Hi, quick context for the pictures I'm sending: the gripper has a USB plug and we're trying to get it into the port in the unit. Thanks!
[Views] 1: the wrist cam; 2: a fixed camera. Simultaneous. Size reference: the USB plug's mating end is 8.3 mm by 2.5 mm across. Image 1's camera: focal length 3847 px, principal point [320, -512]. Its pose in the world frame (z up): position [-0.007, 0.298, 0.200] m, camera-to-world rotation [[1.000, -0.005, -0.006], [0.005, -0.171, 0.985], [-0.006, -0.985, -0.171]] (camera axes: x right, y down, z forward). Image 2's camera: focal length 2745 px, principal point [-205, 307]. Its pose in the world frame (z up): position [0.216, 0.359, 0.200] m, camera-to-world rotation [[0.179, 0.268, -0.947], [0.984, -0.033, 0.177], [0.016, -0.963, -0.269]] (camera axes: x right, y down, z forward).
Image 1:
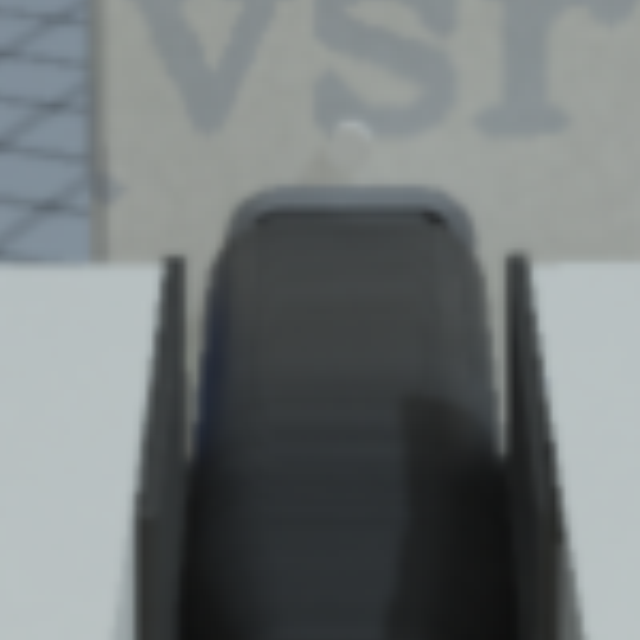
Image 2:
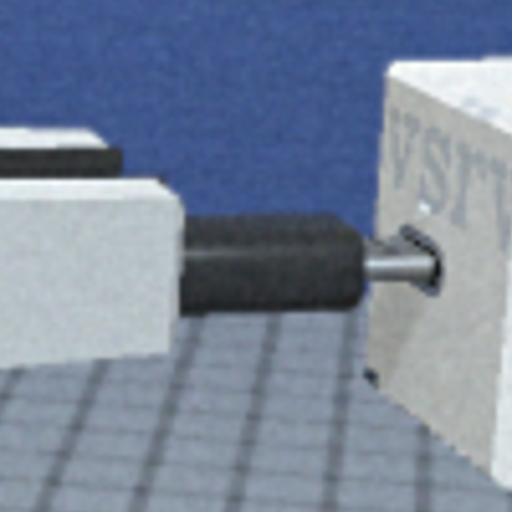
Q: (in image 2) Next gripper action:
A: It's lined up and straight, so guide it straight in.
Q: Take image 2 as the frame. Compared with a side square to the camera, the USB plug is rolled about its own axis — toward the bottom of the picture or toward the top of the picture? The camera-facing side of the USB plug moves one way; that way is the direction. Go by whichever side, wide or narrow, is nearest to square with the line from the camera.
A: down
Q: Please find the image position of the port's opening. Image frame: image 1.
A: [350, 242]
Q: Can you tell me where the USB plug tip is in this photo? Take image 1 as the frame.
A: [346, 239]
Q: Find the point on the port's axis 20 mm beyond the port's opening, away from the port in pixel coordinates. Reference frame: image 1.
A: [351, 432]
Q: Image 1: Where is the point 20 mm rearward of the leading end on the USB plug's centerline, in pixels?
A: [347, 429]
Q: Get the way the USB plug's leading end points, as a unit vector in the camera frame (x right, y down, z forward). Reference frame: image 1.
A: [0.00, -0.17, 0.99]
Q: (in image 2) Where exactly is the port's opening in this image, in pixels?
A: [419, 260]
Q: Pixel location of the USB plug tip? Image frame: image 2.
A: [417, 258]
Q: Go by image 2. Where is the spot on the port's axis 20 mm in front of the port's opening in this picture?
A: [205, 267]
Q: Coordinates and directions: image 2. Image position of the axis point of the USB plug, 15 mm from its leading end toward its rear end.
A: [257, 263]
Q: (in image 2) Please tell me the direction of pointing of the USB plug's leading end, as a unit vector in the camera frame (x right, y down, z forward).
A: [0.98, -0.03, 0.18]
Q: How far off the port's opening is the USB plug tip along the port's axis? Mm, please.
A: 0.2 mm
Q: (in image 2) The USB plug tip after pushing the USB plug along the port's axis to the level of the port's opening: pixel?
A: [419, 258]
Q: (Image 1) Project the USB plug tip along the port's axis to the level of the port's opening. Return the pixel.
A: [346, 238]
